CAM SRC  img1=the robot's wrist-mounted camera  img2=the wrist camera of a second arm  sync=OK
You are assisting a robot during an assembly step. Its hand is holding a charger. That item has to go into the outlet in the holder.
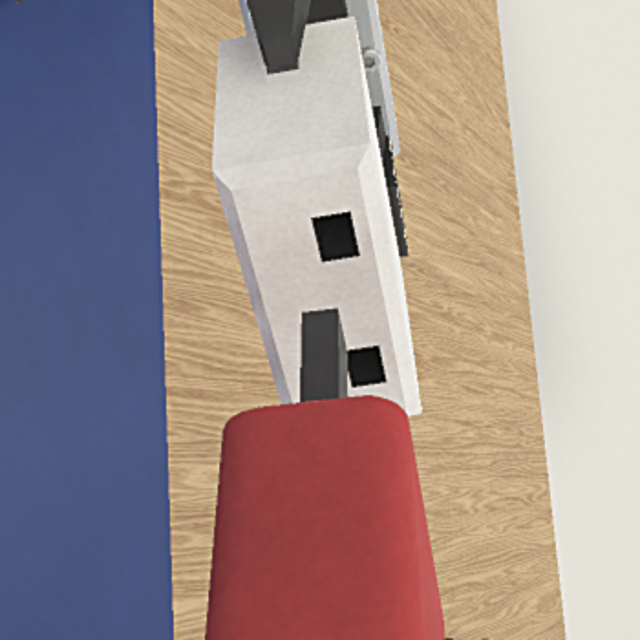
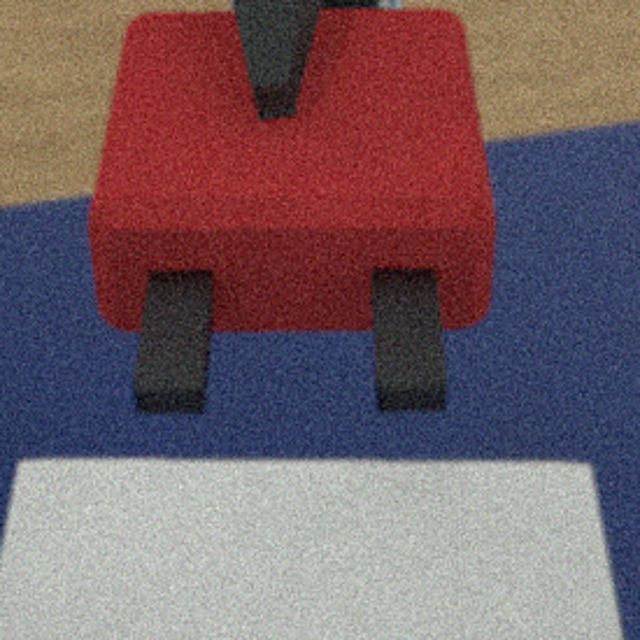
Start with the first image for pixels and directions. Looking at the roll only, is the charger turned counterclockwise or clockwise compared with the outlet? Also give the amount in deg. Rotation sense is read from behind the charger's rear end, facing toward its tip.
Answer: Clockwise, 1 deg
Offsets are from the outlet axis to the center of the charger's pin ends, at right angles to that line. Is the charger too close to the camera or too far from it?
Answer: Too far
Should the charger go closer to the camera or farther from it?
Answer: Closer
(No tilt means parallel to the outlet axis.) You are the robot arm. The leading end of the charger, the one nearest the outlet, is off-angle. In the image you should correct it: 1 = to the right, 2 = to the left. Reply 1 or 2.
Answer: 2
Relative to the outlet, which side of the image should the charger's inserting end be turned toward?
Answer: Left
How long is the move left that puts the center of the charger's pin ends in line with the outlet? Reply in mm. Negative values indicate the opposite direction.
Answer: -2.2
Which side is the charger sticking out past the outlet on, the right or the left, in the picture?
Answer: left
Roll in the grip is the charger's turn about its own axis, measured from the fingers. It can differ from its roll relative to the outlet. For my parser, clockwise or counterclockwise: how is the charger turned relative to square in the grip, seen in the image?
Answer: counterclockwise
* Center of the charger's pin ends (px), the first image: (339, 395)
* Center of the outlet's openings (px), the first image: (351, 305)
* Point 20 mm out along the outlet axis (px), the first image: (362, 430)
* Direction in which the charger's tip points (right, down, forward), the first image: [0.00, -0.62, 0.78]
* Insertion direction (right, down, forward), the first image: [-0.04, -0.61, 0.79]
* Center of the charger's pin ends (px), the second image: (290, 401)
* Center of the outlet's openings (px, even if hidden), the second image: (312, 493)
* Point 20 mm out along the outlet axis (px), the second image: (312, 324)
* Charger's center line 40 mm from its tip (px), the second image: (294, 146)
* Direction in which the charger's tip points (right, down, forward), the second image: [-0.01, 0.59, -0.81]
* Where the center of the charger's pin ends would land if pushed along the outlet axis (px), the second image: (288, 512)
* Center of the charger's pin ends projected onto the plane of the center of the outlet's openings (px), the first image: (334, 319)
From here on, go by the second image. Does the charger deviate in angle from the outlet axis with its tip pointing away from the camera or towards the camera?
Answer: Towards
